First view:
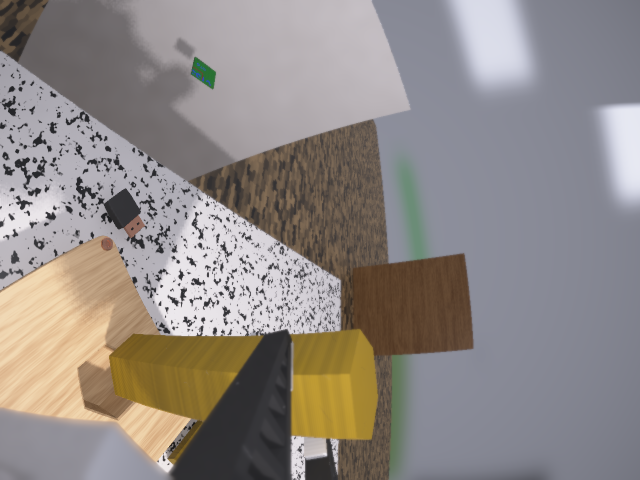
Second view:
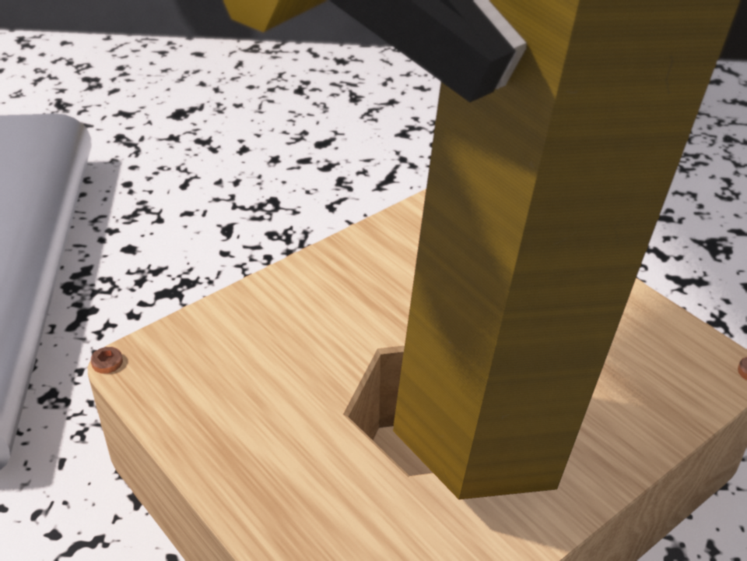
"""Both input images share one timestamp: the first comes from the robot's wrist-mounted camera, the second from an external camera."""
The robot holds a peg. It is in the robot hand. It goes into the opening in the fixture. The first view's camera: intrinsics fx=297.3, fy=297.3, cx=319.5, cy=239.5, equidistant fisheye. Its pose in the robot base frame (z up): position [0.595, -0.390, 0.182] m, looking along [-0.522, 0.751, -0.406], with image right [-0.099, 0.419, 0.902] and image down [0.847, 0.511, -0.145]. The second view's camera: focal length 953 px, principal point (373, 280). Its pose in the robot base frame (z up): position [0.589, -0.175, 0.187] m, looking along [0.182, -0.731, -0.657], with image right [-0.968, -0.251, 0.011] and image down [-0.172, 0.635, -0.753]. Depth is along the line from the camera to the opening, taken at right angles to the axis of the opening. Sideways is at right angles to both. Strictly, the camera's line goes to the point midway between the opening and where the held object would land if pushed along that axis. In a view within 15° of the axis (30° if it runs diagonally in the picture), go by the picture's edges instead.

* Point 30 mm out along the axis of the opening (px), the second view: (448, 300)
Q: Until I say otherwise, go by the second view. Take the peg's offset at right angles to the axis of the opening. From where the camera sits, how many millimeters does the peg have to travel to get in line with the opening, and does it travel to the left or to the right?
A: 10.2 mm, to the left
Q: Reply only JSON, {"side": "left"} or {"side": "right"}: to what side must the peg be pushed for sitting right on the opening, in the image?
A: {"side": "left"}
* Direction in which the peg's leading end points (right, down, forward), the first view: [-0.93, 0.17, 0.32]
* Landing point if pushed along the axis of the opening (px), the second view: (483, 448)
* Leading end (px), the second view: (487, 422)
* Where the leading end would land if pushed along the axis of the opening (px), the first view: (130, 367)
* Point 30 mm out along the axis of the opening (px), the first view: (139, 396)
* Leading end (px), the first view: (138, 370)
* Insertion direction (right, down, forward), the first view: [-0.90, 0.14, 0.41]
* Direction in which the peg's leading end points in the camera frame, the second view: [-0.07, 0.70, 0.71]
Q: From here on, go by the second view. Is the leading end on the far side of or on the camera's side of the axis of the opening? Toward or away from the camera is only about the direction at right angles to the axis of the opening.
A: Camera's side
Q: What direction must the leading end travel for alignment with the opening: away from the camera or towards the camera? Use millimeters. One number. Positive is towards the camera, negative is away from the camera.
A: -10.9
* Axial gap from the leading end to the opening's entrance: 8.1 mm
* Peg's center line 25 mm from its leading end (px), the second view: (507, 341)
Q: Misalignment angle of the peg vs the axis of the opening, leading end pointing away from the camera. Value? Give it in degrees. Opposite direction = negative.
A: 3.9
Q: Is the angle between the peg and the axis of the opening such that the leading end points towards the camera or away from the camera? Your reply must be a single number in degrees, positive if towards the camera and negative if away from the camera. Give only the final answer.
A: -3.9
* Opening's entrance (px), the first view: (111, 383)
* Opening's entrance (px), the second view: (440, 402)
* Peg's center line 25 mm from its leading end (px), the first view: (167, 375)
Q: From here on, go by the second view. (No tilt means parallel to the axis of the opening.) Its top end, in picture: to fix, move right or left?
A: left
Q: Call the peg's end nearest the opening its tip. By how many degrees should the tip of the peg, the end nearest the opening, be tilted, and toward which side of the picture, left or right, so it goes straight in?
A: 3.8° to the right
